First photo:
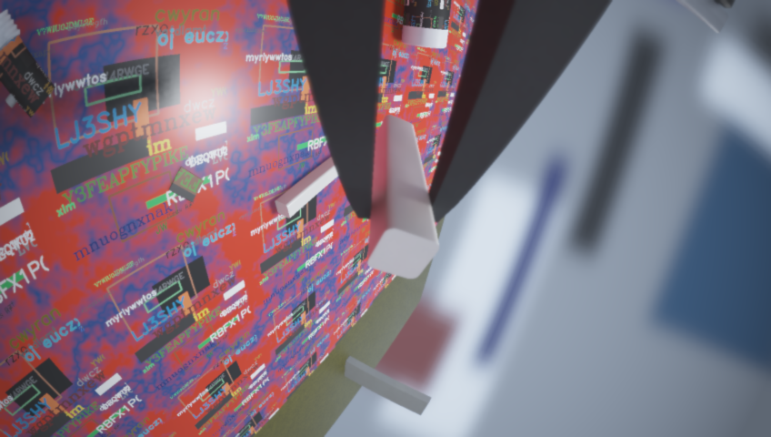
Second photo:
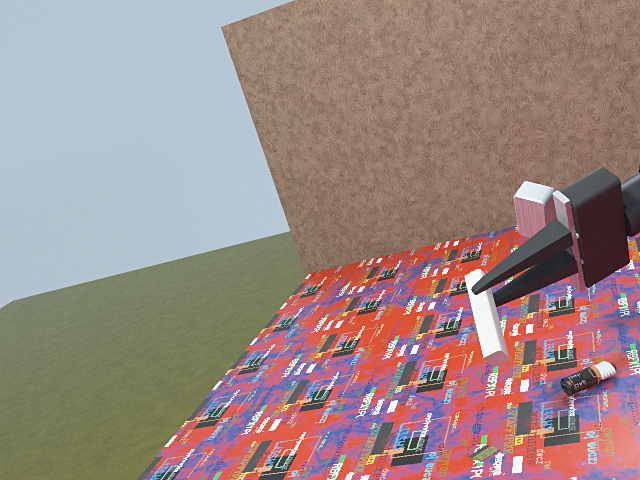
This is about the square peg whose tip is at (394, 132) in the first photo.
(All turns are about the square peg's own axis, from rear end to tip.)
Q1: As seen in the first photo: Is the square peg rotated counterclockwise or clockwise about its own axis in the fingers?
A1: Clockwise

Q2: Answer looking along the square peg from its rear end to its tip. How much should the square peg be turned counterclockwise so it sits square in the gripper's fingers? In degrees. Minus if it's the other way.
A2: 20
